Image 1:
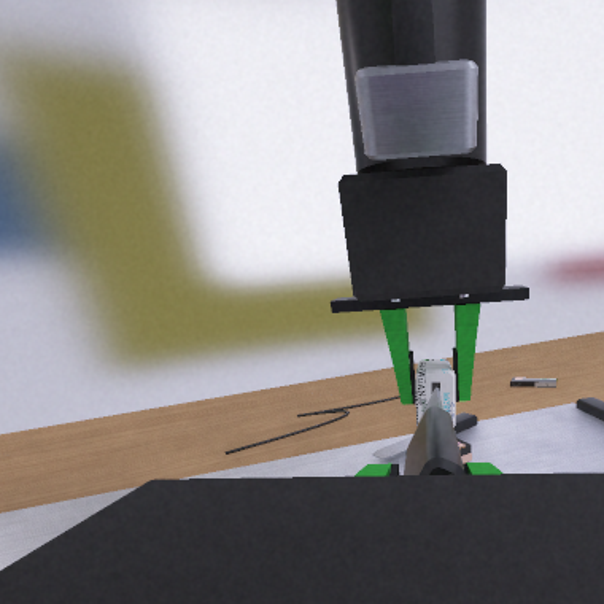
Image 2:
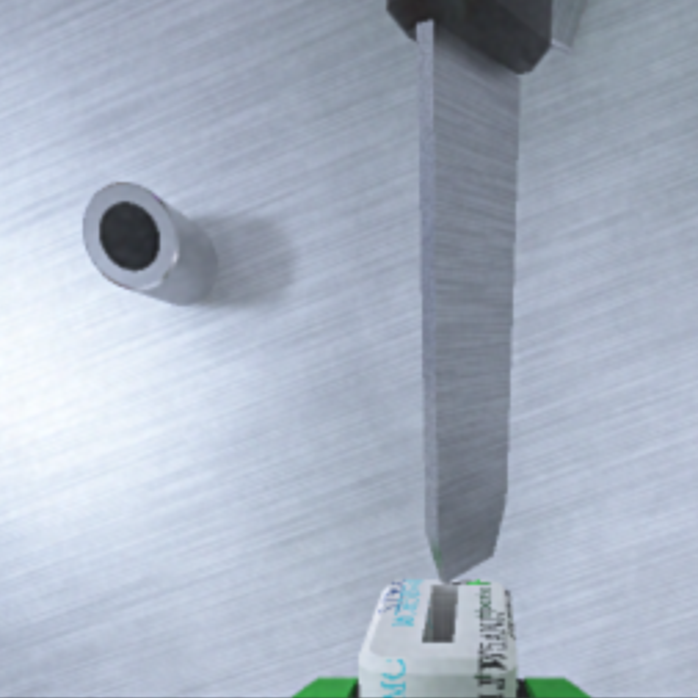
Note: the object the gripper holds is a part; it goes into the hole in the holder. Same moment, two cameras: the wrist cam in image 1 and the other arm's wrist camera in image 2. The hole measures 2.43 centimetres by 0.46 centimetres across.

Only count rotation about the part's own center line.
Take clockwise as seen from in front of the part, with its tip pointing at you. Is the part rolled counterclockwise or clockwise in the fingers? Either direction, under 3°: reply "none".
Counterclockwise

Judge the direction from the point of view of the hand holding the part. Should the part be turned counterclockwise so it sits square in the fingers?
Yes

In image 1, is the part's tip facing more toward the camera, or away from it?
Away

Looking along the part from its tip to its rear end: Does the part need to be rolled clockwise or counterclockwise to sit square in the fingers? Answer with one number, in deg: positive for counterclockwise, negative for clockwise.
-27

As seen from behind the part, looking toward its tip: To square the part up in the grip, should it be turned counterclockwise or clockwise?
Counterclockwise
